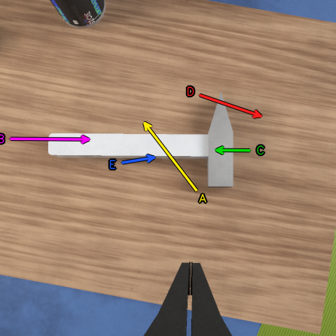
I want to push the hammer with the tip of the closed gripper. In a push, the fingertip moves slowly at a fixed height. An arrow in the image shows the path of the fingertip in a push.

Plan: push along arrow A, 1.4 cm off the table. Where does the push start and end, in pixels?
From (196, 190) to (144, 123)

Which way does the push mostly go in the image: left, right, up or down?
up

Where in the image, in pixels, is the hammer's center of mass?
(210, 149)

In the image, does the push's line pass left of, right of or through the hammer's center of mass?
Left of it

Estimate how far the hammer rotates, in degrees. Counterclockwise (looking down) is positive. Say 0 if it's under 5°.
-26
